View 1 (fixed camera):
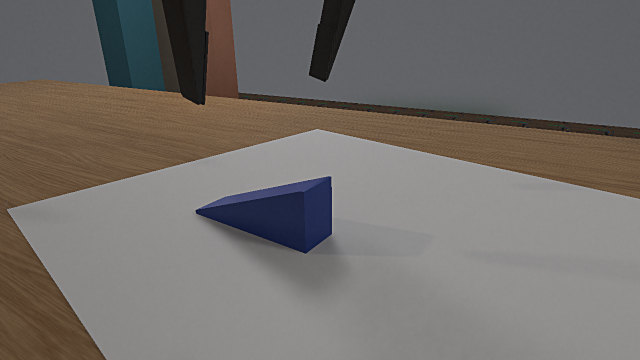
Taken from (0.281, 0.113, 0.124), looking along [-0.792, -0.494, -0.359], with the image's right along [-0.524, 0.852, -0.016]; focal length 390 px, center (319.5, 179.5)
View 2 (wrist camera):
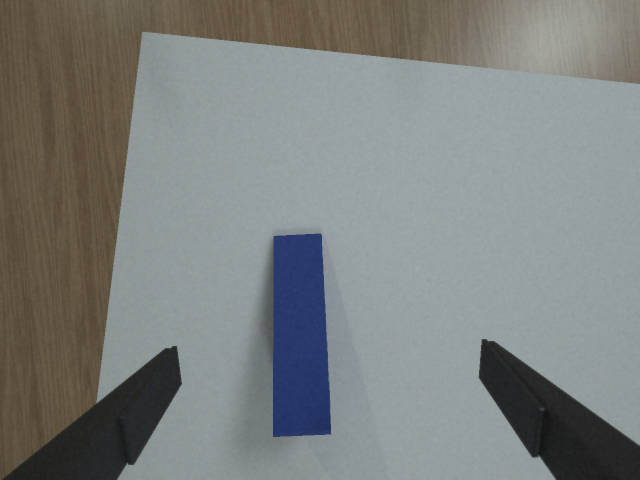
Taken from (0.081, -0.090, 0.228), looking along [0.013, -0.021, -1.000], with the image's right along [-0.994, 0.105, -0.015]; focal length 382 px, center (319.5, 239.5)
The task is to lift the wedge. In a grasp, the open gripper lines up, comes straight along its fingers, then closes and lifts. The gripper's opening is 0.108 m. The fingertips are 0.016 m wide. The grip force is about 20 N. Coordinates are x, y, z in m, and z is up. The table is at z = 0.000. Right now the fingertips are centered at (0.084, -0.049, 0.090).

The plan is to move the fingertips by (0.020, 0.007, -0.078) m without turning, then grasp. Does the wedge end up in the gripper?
Yes.
